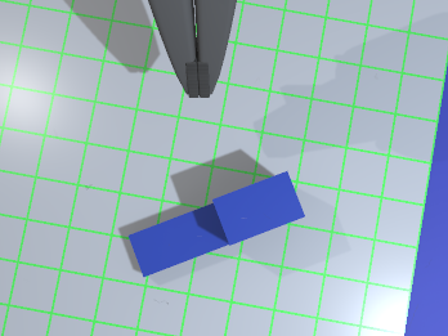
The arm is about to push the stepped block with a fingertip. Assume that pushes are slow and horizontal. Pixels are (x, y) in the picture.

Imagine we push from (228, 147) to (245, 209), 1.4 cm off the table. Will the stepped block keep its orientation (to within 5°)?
No.
